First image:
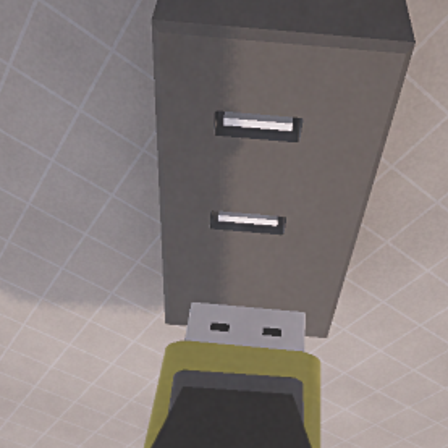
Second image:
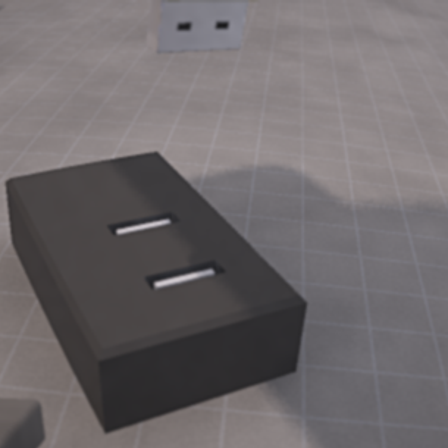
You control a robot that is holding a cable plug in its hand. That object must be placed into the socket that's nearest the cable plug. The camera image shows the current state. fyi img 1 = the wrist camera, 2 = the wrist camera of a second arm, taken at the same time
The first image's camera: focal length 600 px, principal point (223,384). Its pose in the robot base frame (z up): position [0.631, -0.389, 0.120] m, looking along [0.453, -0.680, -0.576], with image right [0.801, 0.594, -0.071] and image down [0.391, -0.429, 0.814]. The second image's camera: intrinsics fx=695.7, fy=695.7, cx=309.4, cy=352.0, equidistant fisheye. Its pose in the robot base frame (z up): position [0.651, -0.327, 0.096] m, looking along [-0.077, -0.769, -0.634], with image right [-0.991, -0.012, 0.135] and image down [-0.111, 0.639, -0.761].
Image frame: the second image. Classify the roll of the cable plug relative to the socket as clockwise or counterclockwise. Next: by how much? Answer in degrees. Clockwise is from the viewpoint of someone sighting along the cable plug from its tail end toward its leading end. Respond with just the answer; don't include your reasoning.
counterclockwise, 2°
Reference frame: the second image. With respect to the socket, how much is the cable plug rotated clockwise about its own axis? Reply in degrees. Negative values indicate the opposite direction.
-2
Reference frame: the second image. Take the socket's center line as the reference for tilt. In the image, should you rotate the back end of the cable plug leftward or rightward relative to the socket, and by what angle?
Leftward, 3°
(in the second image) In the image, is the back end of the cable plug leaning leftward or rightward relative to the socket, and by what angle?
Rightward, 3°
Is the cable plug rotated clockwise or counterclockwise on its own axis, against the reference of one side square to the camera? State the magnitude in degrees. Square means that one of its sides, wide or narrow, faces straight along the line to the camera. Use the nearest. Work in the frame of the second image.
counterclockwise, 28°
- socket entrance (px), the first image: (257,126)
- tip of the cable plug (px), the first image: (247,317)
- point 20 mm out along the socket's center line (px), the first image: (252,197)
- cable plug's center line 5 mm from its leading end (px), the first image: (244,344)
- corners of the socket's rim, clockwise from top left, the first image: (214,110), (303,118), (299,142), (213,135)
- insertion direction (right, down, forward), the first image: [0.07, -0.81, 0.58]
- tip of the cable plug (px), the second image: (193,47)
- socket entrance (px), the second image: (185,274)
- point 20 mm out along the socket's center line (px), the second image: (189,182)
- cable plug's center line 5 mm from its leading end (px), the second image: (197,18)
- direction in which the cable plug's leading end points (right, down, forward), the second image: [-0.19, 0.74, 0.65]
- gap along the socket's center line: 45.0 mm
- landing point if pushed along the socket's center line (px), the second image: (181,273)
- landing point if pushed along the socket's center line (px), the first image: (259,130)
